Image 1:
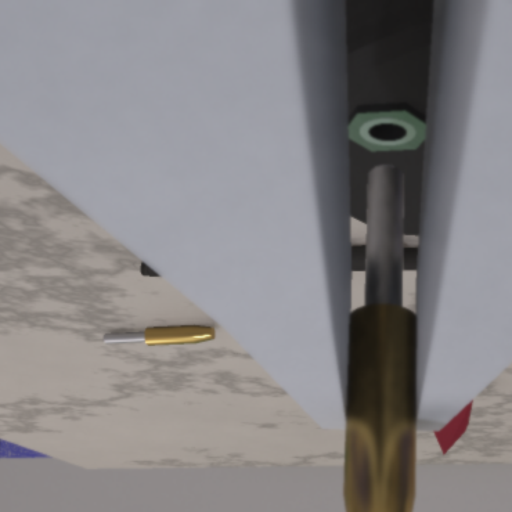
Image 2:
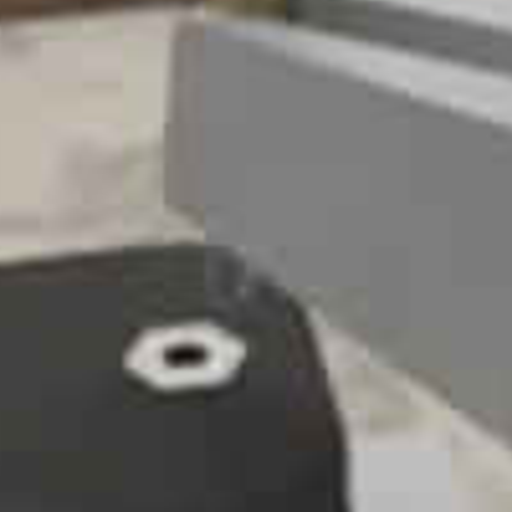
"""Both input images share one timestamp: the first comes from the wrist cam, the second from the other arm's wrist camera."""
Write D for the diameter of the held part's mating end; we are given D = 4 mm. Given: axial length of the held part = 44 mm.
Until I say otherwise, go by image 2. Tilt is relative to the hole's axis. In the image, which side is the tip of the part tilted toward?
Left

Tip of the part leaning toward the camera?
No

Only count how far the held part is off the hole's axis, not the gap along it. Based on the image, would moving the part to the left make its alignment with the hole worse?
No

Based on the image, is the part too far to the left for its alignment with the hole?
No

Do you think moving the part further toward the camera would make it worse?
Yes

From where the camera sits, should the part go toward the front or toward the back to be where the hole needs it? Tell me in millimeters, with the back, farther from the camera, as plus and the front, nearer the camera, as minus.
+2.4 mm

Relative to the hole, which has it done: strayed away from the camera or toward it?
toward
